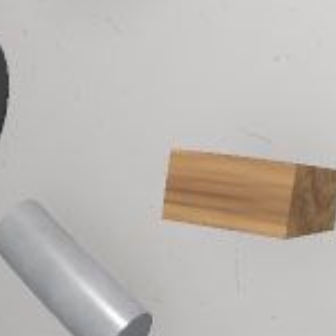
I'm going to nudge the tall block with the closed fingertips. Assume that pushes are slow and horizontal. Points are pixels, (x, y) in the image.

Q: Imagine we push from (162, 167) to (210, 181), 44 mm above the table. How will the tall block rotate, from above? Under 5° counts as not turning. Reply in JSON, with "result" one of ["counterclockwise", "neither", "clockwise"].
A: {"result": "neither"}
